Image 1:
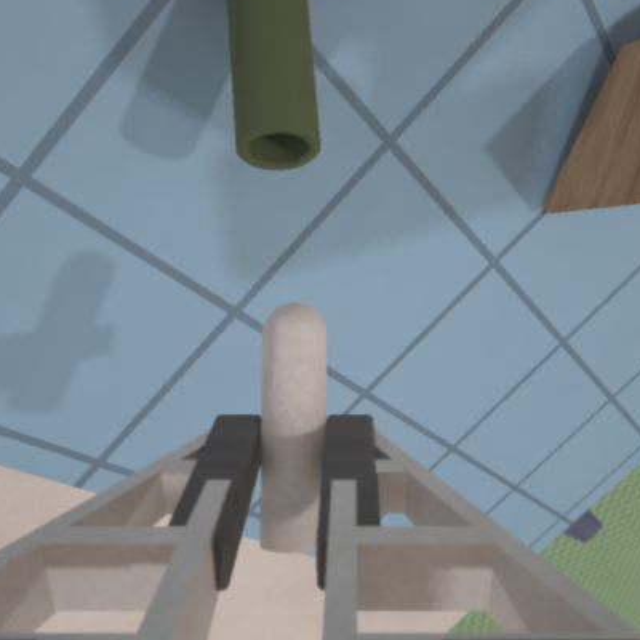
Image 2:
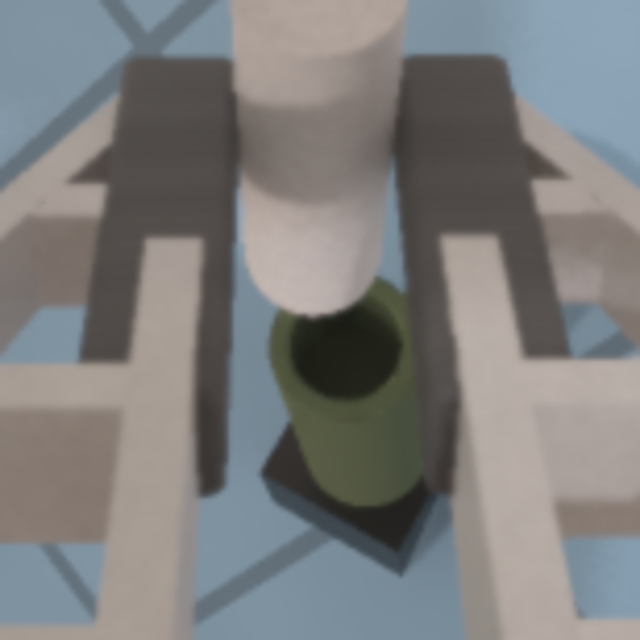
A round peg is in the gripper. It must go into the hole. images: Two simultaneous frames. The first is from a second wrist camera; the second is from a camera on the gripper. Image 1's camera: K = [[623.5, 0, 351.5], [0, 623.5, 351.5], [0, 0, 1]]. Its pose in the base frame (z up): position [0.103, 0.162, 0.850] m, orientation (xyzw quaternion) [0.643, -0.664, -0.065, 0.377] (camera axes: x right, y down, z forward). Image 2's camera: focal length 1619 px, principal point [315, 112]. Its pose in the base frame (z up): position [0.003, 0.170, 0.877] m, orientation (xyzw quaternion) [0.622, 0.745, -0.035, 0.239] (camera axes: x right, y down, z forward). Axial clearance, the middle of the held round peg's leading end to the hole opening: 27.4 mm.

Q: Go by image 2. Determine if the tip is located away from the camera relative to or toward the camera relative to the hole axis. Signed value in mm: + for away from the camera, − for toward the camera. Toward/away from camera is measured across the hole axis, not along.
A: -2.6

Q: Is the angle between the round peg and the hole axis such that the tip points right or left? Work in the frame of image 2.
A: left

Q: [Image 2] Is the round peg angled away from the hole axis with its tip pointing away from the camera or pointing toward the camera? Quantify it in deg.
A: 6° toward

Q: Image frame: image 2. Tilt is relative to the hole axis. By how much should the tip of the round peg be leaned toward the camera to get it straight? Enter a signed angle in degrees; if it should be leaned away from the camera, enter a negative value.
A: -6°

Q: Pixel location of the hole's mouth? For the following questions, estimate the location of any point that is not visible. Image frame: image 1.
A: [278, 151]

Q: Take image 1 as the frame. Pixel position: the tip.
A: [294, 303]

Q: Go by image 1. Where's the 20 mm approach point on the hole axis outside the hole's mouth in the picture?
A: [287, 264]

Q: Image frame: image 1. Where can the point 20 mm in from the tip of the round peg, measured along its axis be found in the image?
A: [293, 433]

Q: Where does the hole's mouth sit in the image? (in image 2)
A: [345, 343]

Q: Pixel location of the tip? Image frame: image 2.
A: [312, 275]

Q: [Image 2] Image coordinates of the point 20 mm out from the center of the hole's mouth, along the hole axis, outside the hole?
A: [330, 271]

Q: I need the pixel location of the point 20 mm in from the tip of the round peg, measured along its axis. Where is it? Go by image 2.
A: [315, 136]

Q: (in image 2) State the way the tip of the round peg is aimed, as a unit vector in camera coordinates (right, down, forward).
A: [-0.01, 0.52, 0.85]

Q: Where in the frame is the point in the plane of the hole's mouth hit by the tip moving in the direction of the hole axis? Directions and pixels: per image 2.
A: [337, 374]

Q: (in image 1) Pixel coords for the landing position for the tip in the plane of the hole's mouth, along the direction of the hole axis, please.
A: [282, 141]
